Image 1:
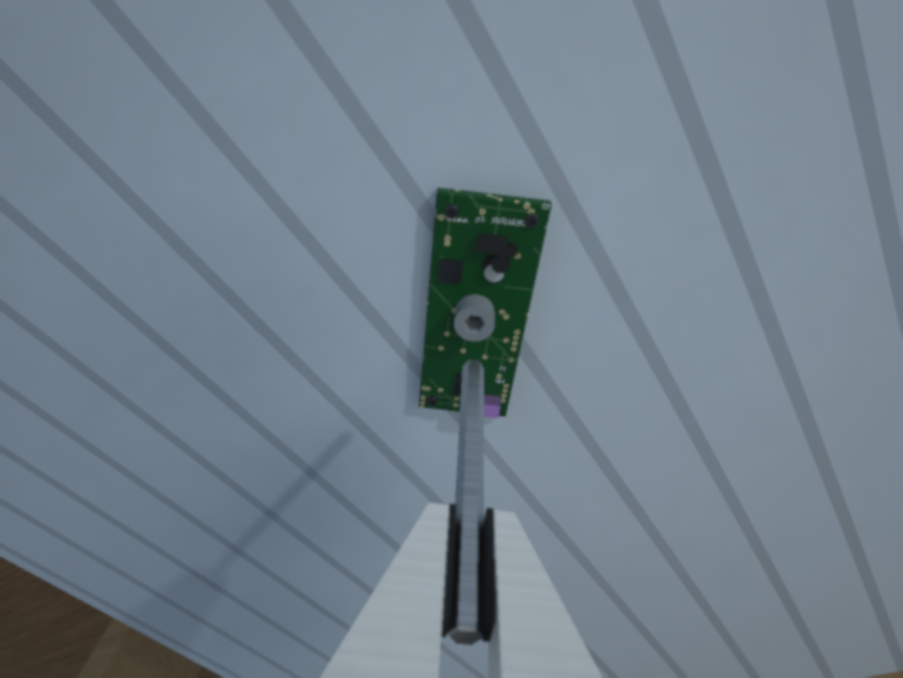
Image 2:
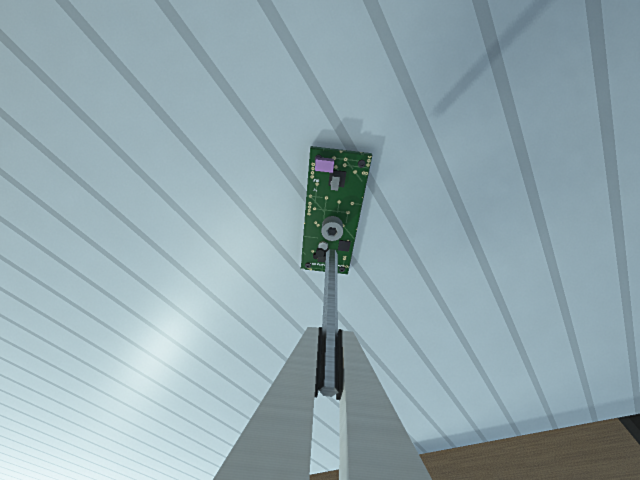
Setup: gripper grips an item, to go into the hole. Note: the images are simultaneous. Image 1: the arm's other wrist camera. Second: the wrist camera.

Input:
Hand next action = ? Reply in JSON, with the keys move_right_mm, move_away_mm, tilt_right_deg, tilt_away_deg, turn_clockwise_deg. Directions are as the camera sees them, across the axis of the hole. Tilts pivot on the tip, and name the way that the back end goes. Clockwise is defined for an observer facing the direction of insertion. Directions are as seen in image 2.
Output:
{"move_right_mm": 0.0, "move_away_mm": 0.0, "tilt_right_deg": 0, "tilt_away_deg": 0, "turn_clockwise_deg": 0}
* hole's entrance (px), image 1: (474, 324)
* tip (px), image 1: (473, 366)
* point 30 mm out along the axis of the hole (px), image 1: (472, 377)
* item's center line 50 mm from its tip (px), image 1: (469, 501)
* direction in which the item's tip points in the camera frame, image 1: [0.05, -0.55, 0.83]
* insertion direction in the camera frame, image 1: [0.05, -0.55, 0.83]
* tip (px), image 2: (331, 253)
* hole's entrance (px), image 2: (332, 231)
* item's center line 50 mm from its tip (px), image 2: (330, 322)
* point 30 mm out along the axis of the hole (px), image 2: (331, 258)
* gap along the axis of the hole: 24.4 mm
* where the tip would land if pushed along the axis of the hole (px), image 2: (332, 231)
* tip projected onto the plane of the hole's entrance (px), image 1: (474, 324)
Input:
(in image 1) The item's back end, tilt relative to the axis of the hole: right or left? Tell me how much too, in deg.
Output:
0°
